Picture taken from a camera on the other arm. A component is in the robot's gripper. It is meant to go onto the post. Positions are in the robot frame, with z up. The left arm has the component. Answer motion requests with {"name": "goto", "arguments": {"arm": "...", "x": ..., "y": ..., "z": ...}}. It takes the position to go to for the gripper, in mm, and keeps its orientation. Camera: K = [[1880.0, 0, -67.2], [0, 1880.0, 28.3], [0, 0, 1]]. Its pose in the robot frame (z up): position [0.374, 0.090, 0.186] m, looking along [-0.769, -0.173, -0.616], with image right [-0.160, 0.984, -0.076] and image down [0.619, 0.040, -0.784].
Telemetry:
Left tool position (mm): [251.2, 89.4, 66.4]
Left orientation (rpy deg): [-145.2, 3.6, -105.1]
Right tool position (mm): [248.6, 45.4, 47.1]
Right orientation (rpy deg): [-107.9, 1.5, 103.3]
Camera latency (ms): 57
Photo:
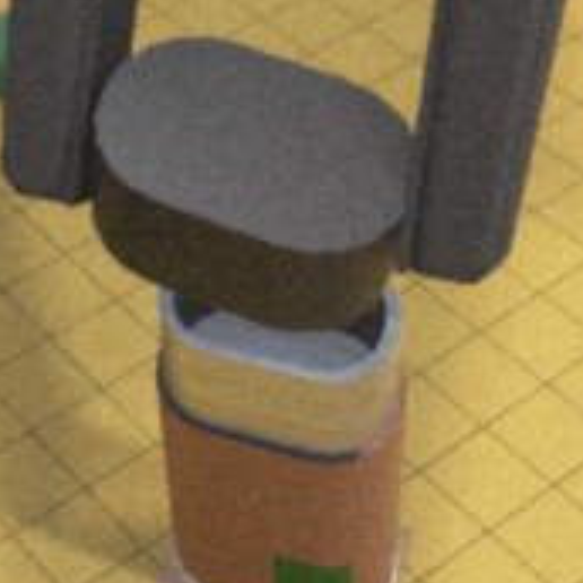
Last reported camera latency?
57 ms
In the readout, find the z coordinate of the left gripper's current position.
66.4
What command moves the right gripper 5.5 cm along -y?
{"name": "goto", "arguments": {"arm": "right", "x": 248.6, "y": -9.6, "z": 47.1}}
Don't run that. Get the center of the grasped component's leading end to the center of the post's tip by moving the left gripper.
{"name": "goto", "arguments": {"arm": "left", "x": 250.3, "y": 93.0, "z": 55.4}}
